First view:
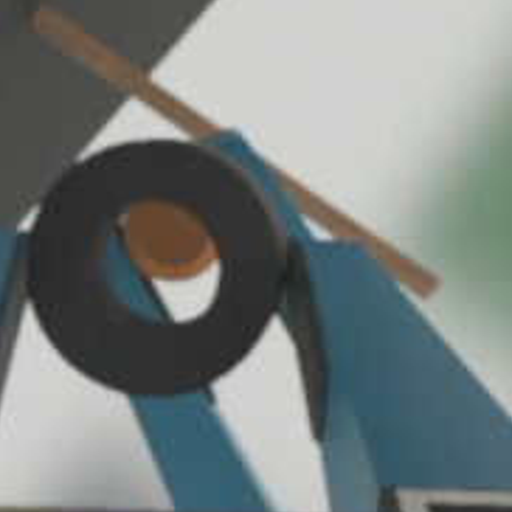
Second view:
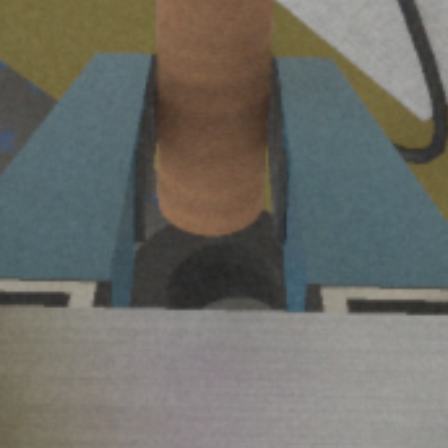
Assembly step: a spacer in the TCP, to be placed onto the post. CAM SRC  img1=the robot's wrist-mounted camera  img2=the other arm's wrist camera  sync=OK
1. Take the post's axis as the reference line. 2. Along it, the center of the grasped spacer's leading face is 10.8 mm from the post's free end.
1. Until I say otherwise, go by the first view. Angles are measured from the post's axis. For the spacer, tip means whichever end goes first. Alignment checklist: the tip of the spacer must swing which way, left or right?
left
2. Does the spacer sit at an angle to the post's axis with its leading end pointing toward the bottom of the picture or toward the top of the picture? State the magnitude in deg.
0.1 degrees up
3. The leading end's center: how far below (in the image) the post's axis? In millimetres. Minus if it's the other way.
2.0
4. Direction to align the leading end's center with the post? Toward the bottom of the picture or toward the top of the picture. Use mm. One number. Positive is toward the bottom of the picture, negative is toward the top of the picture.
-2.0
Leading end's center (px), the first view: (167, 259)
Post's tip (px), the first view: (174, 233)
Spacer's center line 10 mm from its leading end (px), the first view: (151, 268)
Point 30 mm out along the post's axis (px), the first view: (177, 256)
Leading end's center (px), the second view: (223, 286)
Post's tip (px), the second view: (210, 211)
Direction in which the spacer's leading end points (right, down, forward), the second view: [-0.13, -0.78, -0.61]
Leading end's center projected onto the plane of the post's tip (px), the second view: (225, 219)
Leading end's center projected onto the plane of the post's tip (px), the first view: (167, 250)
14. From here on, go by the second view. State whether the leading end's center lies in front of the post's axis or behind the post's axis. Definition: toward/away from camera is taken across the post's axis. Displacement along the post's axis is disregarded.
In front
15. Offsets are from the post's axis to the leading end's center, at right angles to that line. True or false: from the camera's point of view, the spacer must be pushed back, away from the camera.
True
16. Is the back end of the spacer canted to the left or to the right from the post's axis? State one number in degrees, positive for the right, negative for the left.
8.4
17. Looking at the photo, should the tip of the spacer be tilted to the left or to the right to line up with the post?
To the right.
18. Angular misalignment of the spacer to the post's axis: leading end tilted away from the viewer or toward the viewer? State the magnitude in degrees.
4.6 degrees toward
